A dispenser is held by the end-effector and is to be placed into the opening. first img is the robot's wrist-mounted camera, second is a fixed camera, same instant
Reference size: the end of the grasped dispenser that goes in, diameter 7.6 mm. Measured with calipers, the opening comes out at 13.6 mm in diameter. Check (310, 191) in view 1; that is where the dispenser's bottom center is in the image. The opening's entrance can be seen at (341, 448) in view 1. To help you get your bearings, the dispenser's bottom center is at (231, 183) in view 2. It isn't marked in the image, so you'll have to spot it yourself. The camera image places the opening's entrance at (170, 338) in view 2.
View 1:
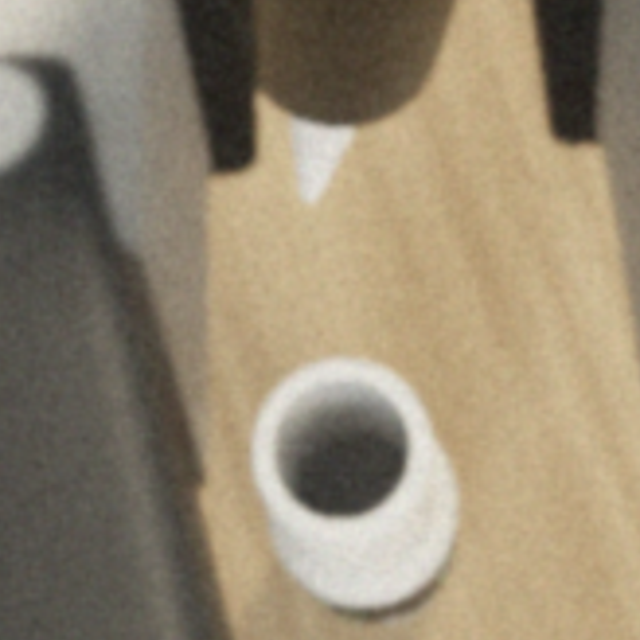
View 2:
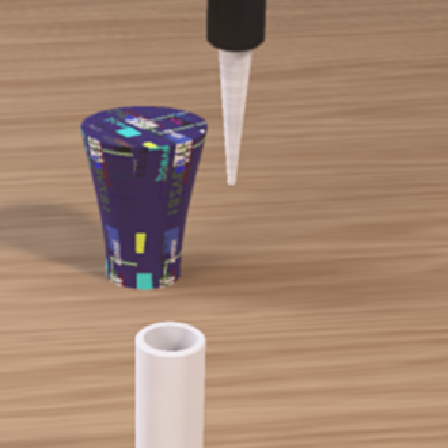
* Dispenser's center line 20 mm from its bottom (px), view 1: (324, 112)
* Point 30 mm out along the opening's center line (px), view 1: (321, 395)
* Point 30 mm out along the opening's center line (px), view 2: (171, 227)
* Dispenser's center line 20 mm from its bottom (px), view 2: (233, 105)
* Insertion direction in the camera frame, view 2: [0.02, 0.92, 0.39]
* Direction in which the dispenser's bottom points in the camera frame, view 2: [0.04, 0.87, 0.50]
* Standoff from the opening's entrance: 42.3 mm
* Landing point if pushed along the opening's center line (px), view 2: (226, 342)
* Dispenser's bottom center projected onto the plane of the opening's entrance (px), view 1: (339, 305)

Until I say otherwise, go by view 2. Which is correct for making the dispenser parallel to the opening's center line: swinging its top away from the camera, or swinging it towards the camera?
Away

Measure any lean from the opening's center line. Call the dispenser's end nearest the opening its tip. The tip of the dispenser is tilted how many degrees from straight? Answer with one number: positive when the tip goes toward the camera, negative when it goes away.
-7°

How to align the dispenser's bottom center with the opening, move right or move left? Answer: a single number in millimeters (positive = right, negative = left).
-13.8

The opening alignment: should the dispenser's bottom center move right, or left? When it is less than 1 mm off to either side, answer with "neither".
Left

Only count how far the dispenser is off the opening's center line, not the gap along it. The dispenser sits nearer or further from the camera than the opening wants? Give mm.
Nearer, 1.5 mm.

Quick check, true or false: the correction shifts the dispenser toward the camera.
False
